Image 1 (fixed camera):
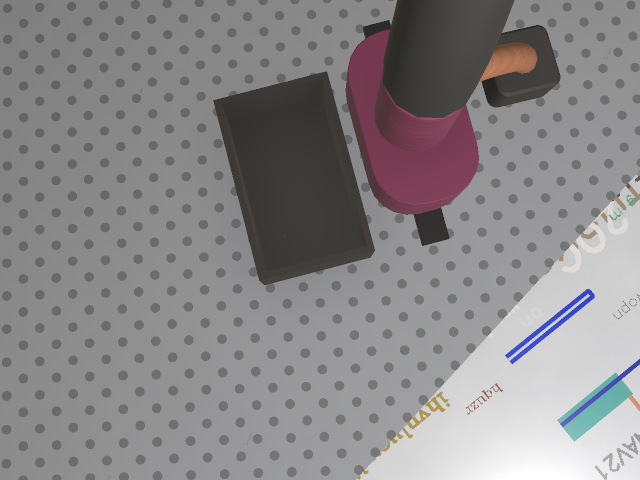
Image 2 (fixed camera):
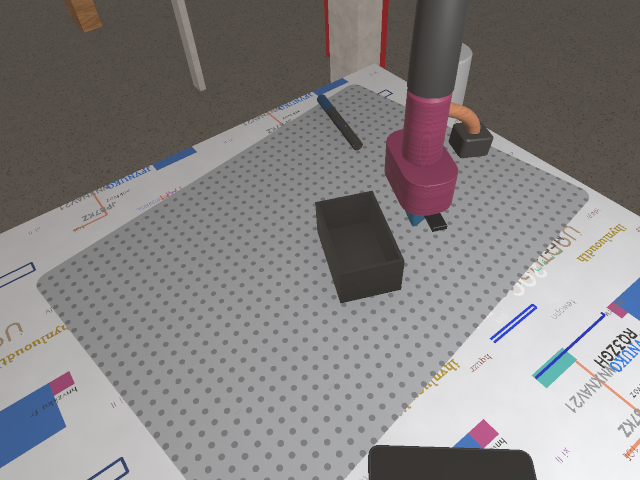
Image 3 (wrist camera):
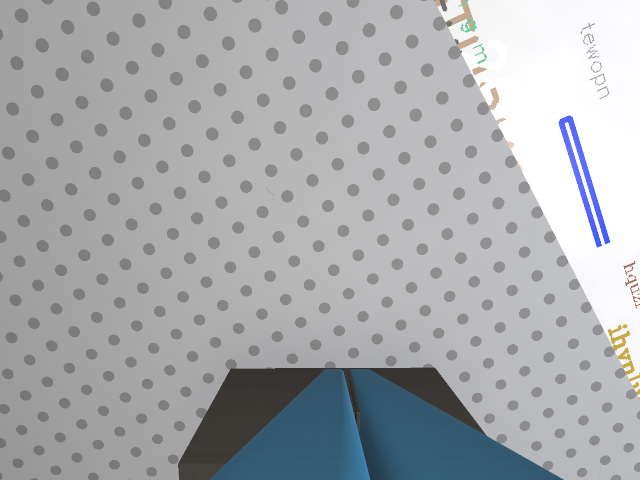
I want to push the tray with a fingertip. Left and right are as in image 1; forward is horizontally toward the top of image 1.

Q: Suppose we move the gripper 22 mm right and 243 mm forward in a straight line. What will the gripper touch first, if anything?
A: Nothing
